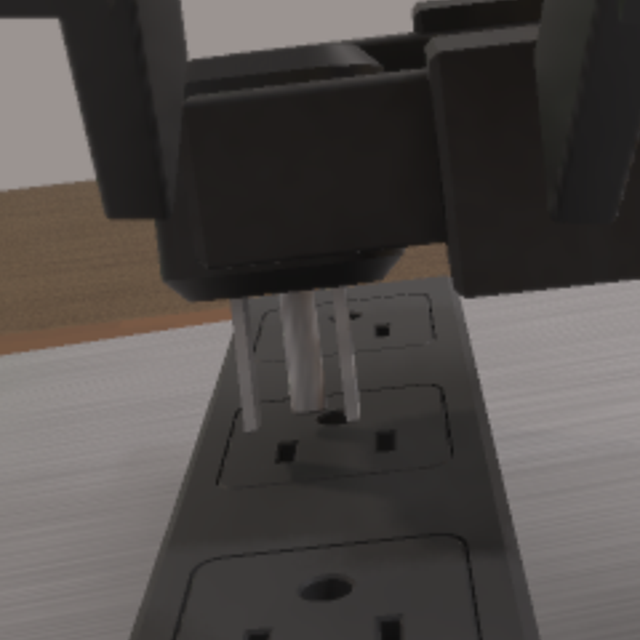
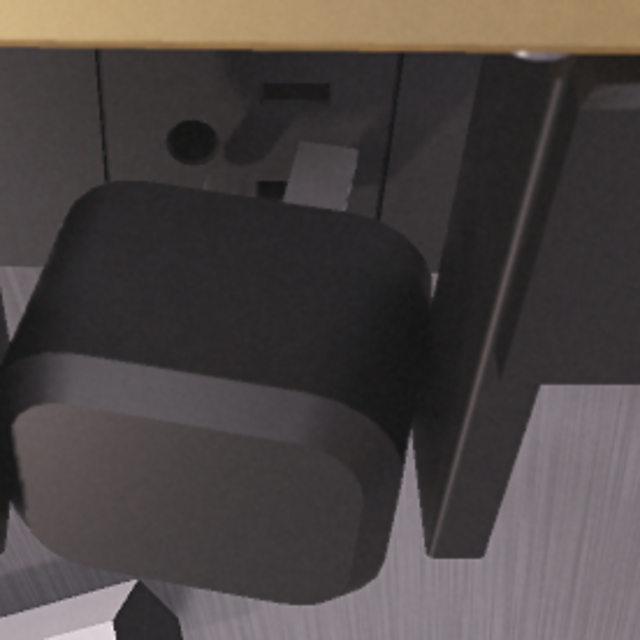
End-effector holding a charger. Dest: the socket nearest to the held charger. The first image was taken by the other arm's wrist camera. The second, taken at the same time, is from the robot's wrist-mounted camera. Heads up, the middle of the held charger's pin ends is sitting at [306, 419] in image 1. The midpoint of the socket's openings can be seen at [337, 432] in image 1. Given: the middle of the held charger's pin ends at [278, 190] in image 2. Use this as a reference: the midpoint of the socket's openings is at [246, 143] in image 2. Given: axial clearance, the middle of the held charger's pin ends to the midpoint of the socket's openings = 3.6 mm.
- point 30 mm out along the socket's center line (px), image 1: [308, 211]
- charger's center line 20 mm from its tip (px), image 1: [289, 265]
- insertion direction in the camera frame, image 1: [0.12, 0.97, 0.20]
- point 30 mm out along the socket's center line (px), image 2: [246, 338]
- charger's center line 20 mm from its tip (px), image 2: [242, 314]
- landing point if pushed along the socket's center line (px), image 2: [278, 169]
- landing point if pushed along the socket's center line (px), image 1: [310, 445]
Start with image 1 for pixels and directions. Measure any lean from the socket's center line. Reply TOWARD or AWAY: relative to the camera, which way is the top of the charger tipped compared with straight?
AWAY
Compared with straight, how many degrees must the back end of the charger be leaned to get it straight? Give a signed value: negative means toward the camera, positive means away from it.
-12°
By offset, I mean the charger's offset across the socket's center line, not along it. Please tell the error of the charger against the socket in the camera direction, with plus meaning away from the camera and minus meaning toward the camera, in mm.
-3.4 mm
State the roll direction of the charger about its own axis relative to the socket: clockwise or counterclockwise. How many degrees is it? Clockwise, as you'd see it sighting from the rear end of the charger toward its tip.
0°
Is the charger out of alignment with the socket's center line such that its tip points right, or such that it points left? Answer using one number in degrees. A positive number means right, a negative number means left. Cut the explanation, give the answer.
-1
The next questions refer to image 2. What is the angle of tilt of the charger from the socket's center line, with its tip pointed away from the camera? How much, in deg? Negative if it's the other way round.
1
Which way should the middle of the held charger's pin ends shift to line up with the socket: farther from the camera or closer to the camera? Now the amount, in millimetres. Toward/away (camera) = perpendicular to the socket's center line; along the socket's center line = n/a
3.6 mm closer
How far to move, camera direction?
3.6 mm toward the camera.
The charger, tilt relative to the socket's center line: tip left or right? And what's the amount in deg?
12° right
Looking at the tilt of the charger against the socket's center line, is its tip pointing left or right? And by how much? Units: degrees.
12° right
